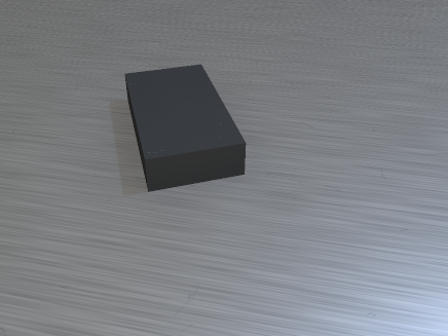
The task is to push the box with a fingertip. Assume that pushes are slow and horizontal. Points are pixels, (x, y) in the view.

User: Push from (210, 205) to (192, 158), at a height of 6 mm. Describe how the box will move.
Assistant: It slides along with almost no turn.

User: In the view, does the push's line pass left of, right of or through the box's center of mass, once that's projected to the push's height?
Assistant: Through it

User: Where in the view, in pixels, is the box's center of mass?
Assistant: (178, 119)

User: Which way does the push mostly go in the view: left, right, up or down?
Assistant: up
